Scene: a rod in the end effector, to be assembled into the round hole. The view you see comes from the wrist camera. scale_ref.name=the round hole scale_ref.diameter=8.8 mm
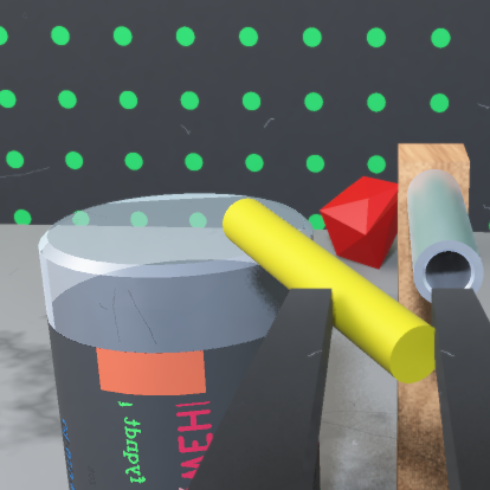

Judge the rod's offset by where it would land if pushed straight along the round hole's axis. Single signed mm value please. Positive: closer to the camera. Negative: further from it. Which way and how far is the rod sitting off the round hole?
8.6
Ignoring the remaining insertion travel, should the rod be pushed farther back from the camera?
Yes.
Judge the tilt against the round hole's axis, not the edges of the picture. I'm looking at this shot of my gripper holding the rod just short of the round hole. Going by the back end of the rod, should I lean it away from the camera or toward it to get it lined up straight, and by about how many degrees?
Toward the camera, 2°
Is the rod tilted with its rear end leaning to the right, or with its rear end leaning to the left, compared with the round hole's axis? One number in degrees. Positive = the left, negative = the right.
-32
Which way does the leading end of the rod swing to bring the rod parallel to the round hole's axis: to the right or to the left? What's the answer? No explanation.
Right
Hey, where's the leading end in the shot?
(245, 221)
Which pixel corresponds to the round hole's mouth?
(448, 274)
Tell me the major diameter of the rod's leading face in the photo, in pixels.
48 px
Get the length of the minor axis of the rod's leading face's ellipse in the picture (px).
41 px
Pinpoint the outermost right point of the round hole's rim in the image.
(471, 276)
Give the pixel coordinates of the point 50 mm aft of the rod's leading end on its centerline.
(394, 337)
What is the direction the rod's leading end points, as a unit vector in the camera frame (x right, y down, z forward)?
[-0.52, -0.38, 0.77]
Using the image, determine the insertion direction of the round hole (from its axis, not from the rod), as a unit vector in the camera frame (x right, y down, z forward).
[0.00, -0.35, 0.94]
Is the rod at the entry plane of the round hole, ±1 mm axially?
No
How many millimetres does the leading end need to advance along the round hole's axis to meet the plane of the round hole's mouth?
8.7 mm
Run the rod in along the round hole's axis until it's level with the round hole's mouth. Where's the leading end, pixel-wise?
(251, 208)
